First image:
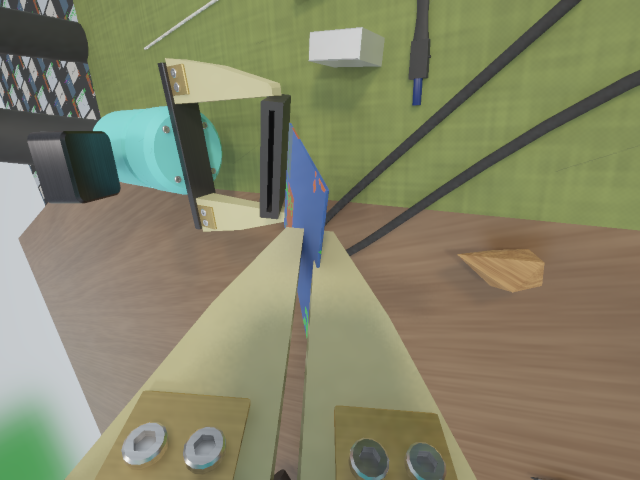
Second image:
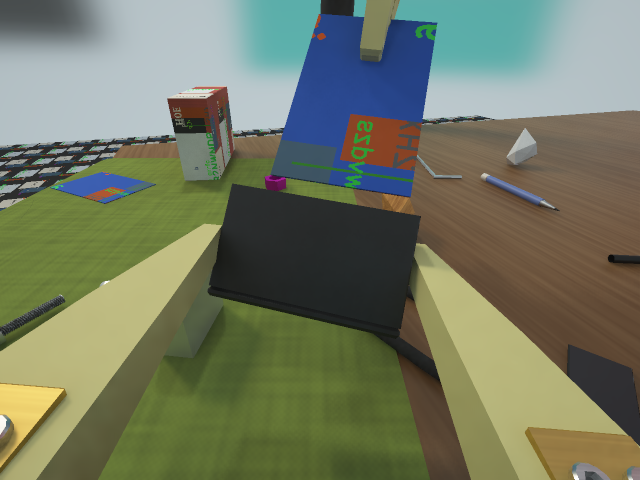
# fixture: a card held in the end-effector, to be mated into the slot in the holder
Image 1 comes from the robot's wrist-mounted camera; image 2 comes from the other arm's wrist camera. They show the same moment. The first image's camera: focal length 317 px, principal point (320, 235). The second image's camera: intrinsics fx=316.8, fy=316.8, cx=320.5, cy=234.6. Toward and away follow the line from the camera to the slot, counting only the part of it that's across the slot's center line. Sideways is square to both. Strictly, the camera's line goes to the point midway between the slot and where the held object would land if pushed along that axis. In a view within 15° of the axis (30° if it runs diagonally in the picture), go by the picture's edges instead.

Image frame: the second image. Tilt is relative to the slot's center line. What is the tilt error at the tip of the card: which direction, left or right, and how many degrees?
Left, 1.5°

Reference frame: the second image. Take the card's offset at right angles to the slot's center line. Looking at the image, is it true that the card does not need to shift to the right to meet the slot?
Yes

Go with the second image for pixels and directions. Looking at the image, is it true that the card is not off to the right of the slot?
No

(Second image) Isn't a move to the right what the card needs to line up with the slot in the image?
No

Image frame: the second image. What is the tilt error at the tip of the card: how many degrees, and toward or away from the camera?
12.1° toward the camera

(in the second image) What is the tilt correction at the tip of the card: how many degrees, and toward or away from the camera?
12.1° away from the camera

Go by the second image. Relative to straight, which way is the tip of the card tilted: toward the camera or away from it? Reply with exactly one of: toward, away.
toward

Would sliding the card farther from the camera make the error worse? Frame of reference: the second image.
Yes
